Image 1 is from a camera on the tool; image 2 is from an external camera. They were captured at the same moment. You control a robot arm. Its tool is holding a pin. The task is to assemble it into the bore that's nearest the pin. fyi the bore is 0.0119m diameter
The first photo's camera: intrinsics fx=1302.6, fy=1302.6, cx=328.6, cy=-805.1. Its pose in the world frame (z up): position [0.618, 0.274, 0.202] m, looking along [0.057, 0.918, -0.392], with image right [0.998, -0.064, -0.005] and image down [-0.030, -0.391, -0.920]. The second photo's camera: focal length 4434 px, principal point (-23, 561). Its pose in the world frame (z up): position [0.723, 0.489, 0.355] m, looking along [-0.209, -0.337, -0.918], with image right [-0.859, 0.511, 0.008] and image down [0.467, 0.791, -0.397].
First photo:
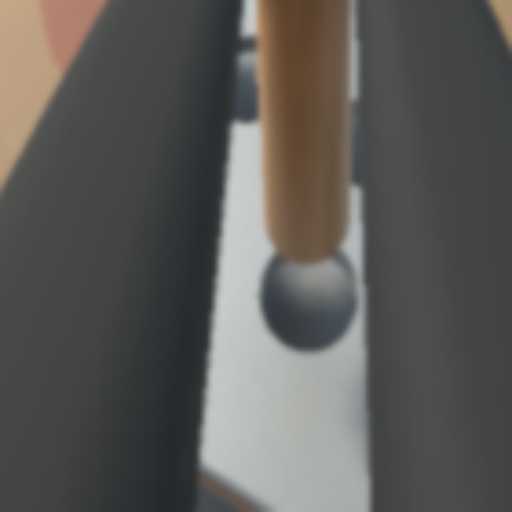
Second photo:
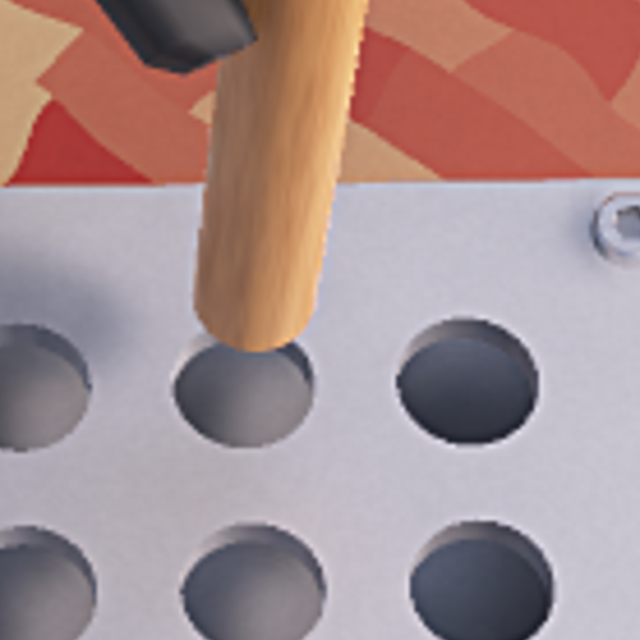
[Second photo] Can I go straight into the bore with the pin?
Yes. It's lined up and straight, so push it straight in.
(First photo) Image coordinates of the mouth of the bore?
(309, 292)
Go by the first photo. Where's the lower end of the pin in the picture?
(307, 215)
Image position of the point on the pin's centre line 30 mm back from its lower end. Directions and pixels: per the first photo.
(304, 38)
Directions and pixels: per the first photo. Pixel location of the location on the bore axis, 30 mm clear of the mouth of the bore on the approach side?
(305, 130)
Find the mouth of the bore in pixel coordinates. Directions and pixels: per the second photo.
(243, 384)
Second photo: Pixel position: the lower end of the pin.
(253, 296)
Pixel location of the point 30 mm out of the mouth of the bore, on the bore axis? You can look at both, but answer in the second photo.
(268, 216)
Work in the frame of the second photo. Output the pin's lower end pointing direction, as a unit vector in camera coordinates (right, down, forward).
[-0.01, 0.40, 0.92]
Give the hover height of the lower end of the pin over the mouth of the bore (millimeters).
16 mm
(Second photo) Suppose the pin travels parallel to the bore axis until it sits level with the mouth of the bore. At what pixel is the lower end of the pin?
(241, 380)
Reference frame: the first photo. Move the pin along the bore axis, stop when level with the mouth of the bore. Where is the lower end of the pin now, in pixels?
(309, 296)
